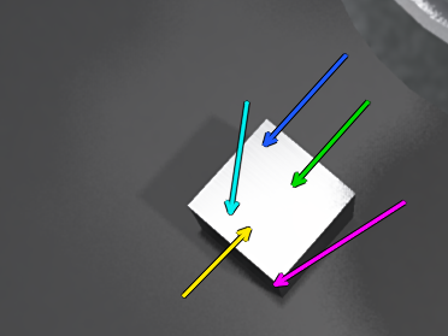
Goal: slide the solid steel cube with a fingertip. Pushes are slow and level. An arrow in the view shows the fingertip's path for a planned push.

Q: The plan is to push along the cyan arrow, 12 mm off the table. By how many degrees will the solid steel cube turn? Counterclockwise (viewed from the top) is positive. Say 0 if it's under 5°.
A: 20
